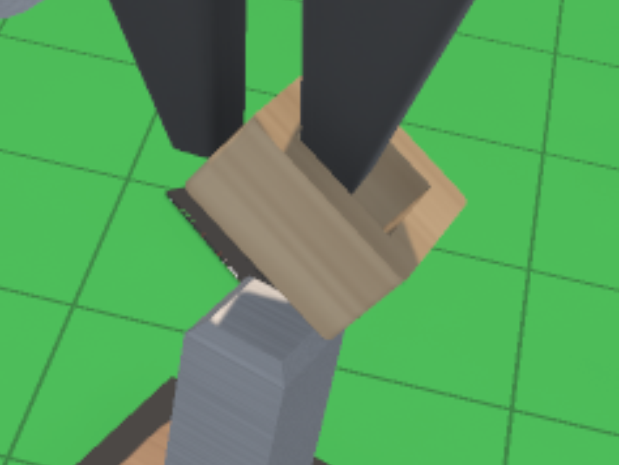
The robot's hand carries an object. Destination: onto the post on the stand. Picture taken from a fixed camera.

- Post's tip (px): (267, 318)
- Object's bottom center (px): (293, 225)
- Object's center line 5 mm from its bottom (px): (320, 201)
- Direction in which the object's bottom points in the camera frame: [-0.57, 0.52, 0.63]
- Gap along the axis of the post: 16.2 mm
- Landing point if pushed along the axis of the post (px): (273, 323)
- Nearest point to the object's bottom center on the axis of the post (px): (287, 220)
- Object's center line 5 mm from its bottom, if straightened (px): (299, 192)
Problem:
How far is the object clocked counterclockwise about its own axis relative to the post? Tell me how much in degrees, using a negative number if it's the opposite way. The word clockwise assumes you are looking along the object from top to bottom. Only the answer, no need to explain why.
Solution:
5
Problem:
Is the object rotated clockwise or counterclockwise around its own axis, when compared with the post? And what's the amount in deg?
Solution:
Counterclockwise, 5°
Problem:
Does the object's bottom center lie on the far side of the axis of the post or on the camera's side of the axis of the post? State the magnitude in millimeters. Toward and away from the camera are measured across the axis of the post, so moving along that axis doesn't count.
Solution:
Camera's side, 0.7 mm
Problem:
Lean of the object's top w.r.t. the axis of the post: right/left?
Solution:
Right
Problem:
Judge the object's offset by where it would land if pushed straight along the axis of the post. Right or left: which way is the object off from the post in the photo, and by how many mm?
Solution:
Right, 0.8 mm
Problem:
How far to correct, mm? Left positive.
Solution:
0.8 mm
